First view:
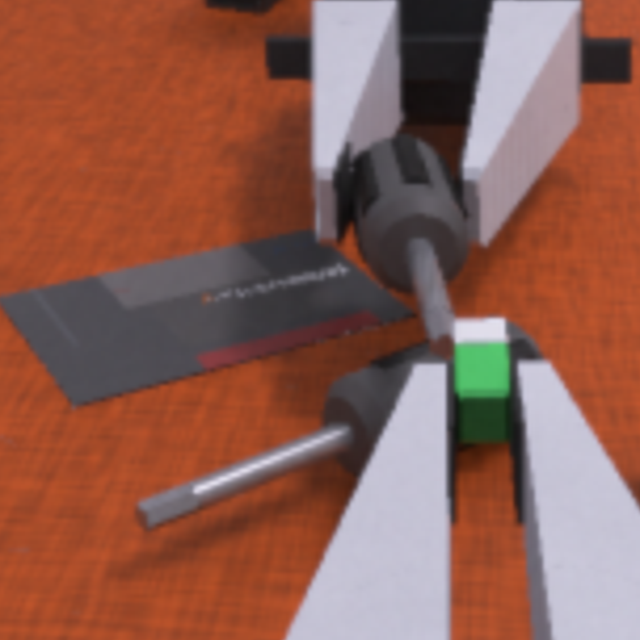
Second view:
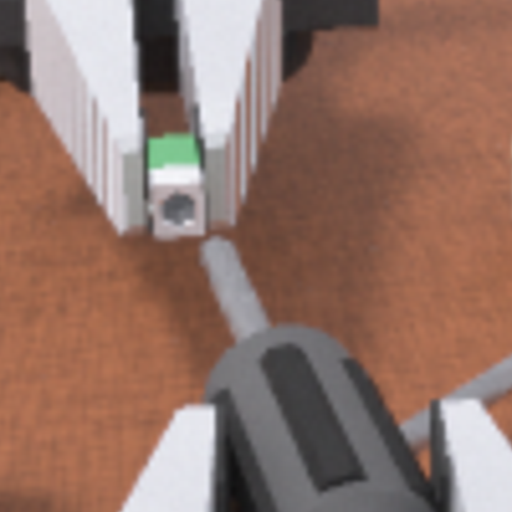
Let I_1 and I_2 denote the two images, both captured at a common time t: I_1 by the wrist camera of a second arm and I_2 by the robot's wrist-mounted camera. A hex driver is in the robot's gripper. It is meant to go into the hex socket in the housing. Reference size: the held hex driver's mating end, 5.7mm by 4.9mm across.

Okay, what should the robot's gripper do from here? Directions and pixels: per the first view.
Tilt the hex driver's tail end 7° right and 2° to the near side, pivoting on its leading end. Move the hex driver 6 mm right and 4 mm to the near side. Then slide it straight in.
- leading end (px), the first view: [446, 345]
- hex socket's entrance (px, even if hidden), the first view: [479, 344]
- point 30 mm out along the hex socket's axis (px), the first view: [475, 268]
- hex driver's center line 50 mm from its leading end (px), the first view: [415, 240]
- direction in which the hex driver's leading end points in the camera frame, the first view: [0.14, 0.34, -0.93]
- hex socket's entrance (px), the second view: [178, 210]
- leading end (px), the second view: [215, 250]
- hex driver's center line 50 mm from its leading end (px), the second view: [285, 405]
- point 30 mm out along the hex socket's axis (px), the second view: [187, 286]
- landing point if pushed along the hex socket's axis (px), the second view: [212, 232]
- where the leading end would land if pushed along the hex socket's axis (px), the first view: [446, 367]

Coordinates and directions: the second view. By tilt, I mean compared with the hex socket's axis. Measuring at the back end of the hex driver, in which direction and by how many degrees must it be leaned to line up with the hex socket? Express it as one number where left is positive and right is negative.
+7°

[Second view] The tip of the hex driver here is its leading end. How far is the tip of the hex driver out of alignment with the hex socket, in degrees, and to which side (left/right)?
7 degrees, left
